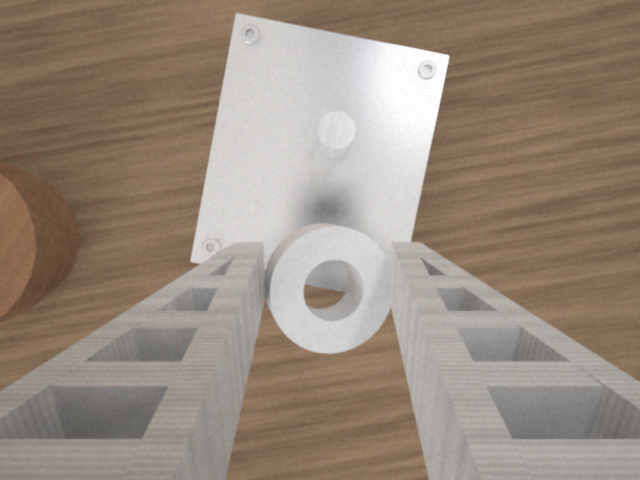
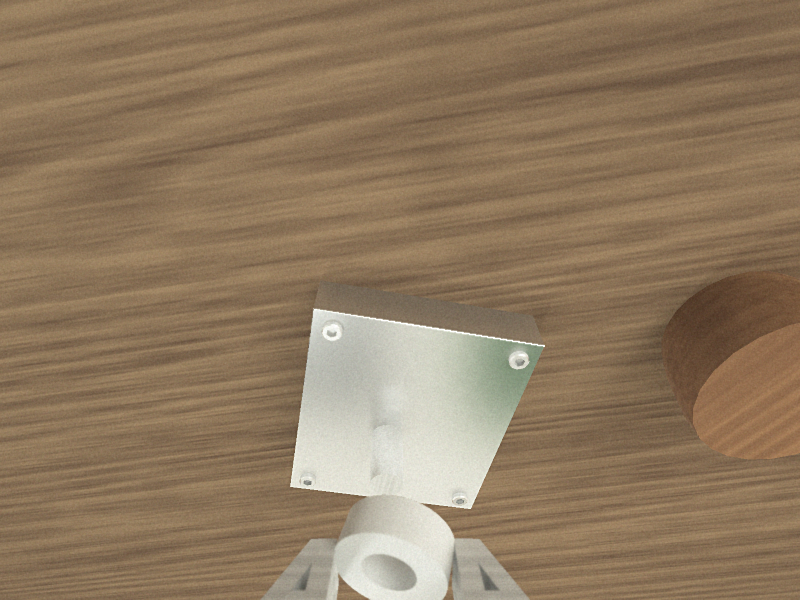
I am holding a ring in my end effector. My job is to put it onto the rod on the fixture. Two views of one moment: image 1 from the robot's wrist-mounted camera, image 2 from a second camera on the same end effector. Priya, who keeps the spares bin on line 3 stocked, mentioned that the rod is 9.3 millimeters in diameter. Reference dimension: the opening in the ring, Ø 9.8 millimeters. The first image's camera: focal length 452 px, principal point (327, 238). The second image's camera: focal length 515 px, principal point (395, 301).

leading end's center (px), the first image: (321, 281)
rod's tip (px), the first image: (336, 130)
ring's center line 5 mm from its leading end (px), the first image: (329, 286)
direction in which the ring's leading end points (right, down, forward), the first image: [-0.25, -0.10, 0.96]
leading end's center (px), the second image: (400, 532)
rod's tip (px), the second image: (386, 484)
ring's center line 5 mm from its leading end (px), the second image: (393, 557)
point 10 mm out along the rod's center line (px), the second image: (385, 517)
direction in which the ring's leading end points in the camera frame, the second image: [0.25, -0.49, 0.83]
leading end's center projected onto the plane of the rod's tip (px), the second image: (399, 397)
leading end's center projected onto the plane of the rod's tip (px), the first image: (323, 261)

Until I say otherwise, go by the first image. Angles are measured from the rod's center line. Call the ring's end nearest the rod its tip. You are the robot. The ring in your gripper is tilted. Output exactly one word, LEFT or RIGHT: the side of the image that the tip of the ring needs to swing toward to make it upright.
RIGHT

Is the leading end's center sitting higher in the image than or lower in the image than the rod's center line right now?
lower

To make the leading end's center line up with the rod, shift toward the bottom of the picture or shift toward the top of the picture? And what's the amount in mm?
up, 33 mm

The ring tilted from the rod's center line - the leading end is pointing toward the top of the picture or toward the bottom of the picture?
up
